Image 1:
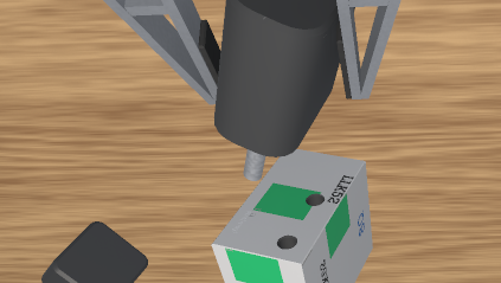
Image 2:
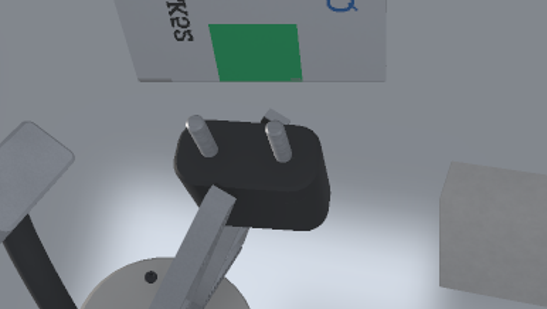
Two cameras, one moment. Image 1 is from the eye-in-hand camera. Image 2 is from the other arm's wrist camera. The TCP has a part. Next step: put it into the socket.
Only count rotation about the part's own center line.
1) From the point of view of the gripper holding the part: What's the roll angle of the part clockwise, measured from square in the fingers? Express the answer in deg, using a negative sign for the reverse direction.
16
